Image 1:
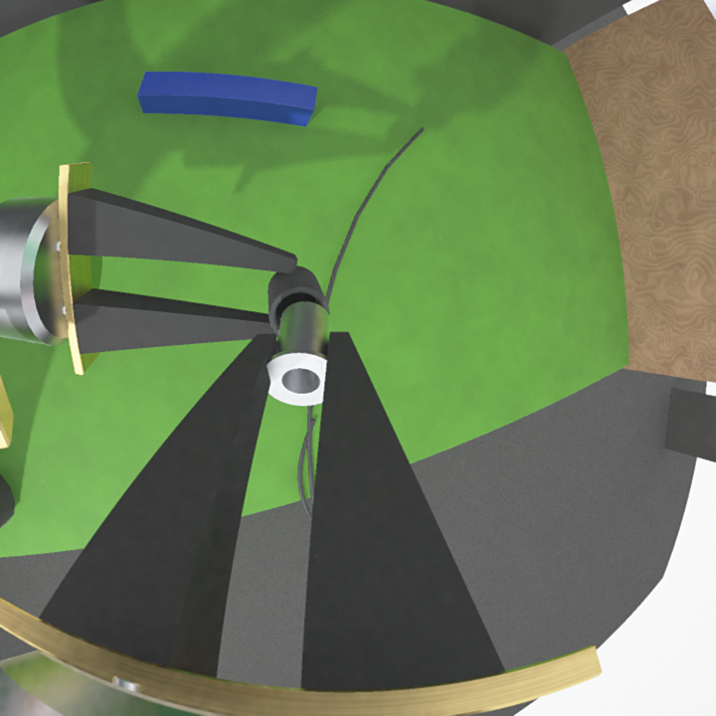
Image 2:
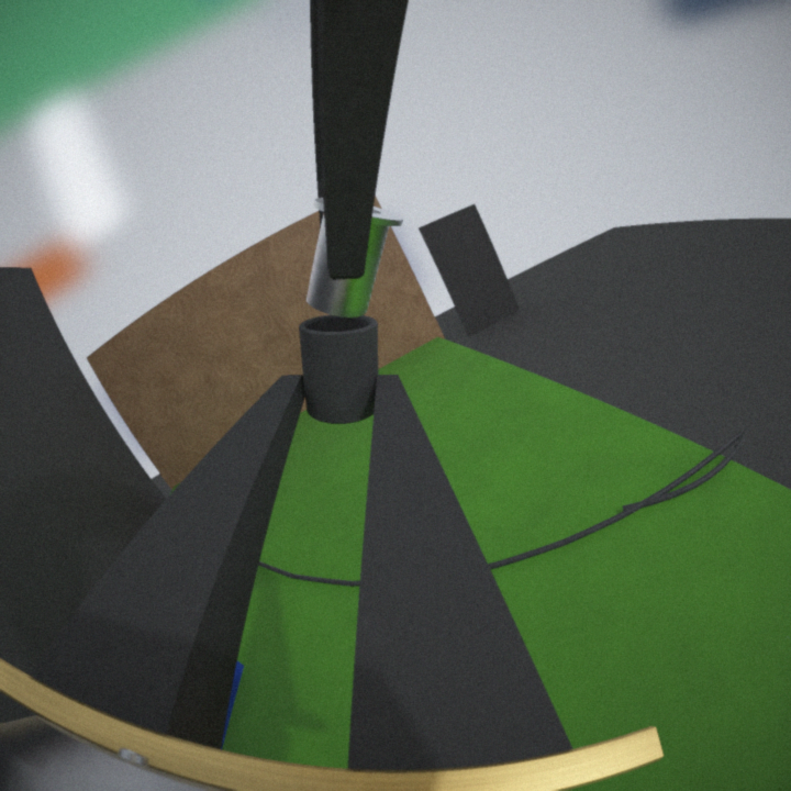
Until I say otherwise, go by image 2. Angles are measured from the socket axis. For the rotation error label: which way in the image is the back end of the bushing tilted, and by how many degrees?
Right, 14°

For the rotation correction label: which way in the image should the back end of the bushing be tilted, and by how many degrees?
Left, 14°

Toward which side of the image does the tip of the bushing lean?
Left

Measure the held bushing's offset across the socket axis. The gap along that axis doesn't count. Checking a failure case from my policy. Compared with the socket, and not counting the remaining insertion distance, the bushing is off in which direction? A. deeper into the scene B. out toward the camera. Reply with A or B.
A

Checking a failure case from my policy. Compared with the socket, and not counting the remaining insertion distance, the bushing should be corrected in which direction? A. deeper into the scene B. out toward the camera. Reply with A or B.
B

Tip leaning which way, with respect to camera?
Away from the camera.
